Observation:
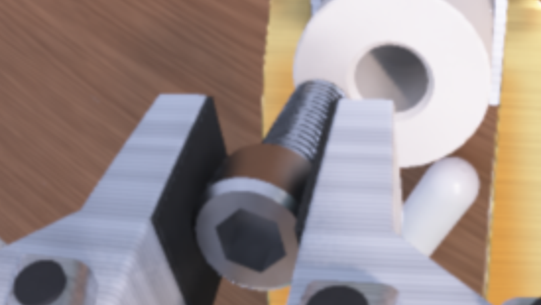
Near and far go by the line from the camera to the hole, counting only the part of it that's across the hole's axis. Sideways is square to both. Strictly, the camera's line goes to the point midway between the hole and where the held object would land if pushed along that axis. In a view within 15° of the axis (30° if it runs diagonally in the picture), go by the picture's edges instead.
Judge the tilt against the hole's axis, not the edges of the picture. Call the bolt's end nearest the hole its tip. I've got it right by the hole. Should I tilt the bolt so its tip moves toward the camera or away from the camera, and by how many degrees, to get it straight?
Tip toward the camera, 3°
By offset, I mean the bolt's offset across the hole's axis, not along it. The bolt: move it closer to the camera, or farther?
Closer
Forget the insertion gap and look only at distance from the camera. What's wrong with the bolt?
Too far from the camera.
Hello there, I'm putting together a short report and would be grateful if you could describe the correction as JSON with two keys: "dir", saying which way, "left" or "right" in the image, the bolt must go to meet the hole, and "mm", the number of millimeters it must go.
{"dir": "right", "mm": 7}
